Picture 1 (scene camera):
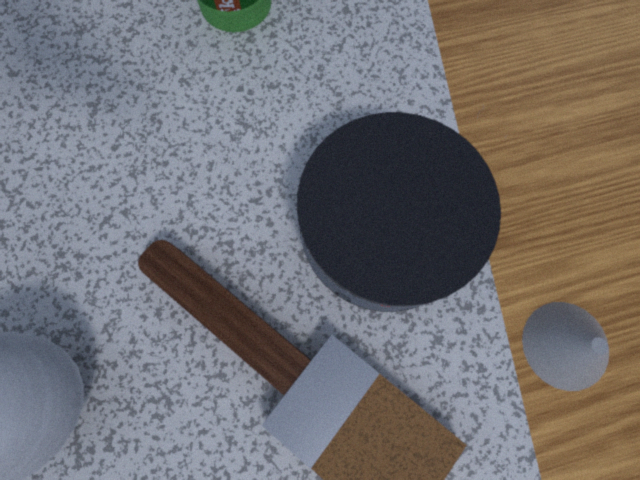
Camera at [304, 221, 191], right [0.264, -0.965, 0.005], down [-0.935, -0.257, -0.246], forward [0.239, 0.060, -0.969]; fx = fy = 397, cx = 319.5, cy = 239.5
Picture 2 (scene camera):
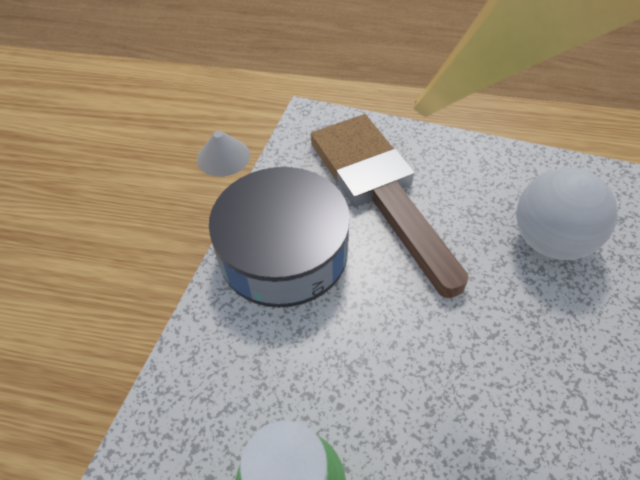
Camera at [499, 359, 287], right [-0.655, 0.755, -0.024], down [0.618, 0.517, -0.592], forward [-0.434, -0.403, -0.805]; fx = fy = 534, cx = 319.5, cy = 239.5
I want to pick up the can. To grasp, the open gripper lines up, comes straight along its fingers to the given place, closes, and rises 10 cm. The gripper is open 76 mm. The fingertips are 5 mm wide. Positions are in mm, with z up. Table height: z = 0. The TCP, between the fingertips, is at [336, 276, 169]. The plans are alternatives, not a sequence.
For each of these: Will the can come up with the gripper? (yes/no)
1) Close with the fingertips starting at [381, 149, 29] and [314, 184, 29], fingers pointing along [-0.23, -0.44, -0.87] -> no
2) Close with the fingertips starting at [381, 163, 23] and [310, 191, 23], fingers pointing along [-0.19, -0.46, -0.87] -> no
